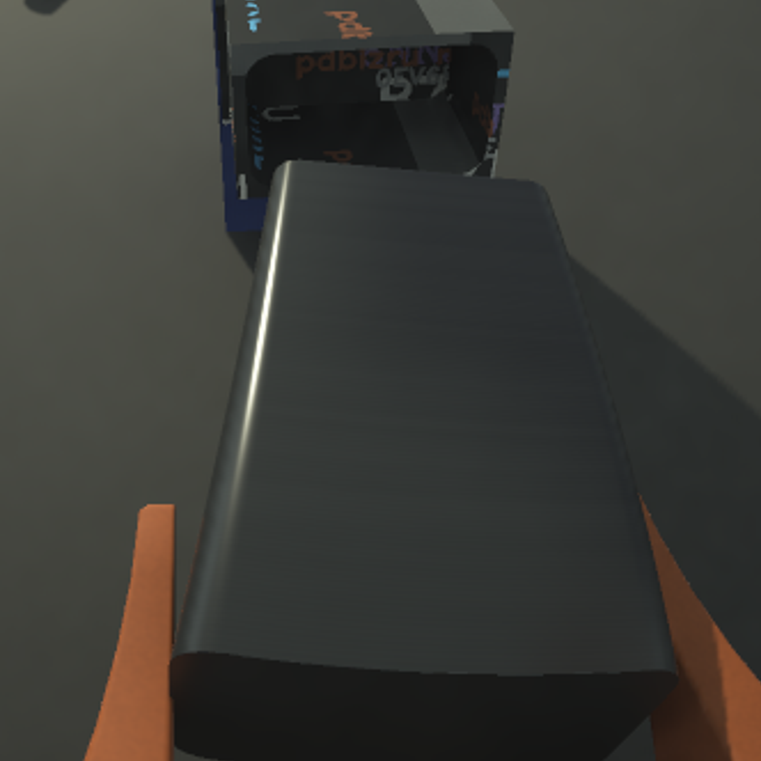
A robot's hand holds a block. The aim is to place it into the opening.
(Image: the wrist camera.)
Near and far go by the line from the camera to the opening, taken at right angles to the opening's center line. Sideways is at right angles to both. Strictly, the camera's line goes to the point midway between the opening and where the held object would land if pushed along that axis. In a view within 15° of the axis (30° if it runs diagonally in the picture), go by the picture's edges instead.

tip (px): (404, 240)
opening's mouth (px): (372, 118)
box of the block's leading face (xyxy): [264, 157, 553, 314]
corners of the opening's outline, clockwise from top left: (244, 56), (501, 42), (483, 172), (249, 188)
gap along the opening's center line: 30.9 mm
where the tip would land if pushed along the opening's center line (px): (372, 138)
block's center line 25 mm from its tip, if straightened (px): (437, 351)
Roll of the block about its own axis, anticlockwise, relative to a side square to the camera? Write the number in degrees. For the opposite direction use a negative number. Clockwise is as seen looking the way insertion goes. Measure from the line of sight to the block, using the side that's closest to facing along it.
-11
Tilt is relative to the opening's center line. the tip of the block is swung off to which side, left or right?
right
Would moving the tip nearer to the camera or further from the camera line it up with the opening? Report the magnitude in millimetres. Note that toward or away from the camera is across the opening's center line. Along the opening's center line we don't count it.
4.5 mm nearer
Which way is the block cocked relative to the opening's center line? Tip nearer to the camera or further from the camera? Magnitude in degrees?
9° further
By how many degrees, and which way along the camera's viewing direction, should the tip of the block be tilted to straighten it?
9° toward the camera
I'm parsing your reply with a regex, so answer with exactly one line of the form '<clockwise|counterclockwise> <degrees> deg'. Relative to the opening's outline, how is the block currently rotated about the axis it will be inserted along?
clockwise 4 deg
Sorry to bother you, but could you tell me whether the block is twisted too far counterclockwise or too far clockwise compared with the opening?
Clockwise
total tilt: 12°
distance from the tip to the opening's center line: 4.7 mm
